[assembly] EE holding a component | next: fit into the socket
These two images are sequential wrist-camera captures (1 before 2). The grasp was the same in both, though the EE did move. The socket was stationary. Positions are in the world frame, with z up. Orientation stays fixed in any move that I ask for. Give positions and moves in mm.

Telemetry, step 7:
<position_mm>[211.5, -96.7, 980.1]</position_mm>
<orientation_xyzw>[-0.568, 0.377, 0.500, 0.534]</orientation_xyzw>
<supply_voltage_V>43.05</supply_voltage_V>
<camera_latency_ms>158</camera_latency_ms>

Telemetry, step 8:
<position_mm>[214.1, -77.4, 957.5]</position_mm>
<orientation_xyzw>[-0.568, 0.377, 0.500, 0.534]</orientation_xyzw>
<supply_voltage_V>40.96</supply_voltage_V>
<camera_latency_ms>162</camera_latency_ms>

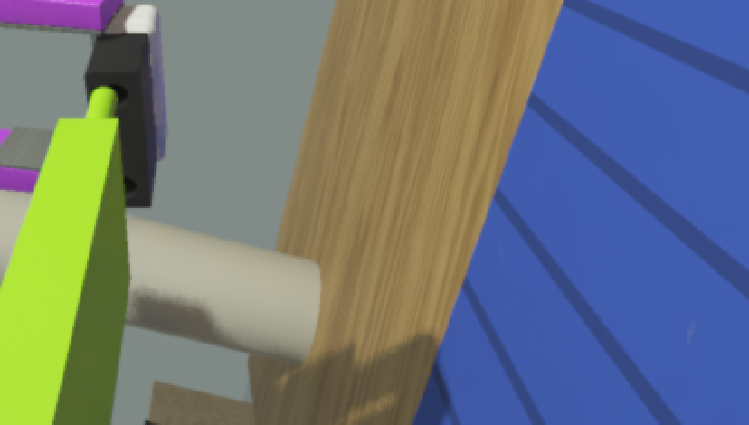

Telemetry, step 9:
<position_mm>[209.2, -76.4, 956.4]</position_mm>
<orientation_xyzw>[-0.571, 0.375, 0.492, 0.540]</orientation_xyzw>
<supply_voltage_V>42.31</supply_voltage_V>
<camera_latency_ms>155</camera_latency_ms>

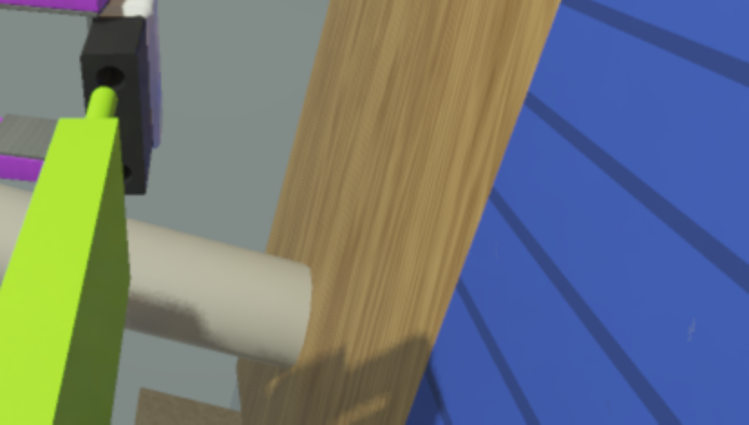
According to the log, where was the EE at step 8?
[214.1, -77.4, 957.5]

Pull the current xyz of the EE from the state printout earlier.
[209.2, -76.4, 956.4]

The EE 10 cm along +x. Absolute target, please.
[309.2, -76.4, 956.4]
